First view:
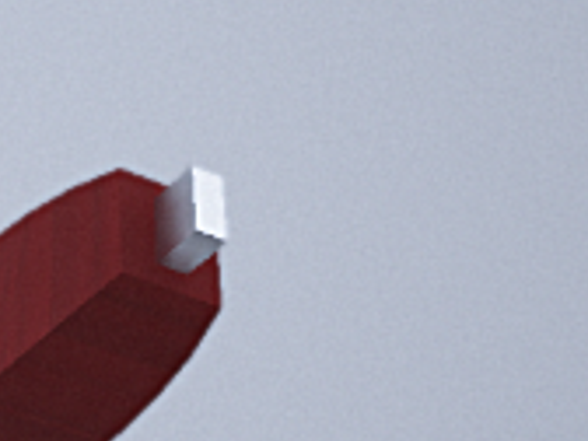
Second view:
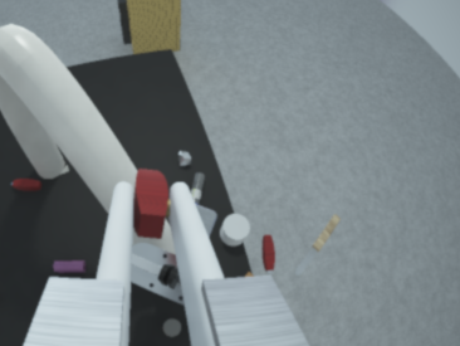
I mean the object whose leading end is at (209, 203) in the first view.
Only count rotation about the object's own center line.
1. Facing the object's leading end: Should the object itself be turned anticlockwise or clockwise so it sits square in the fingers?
clockwise
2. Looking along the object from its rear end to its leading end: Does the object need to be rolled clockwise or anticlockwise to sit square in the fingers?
anticlockwise
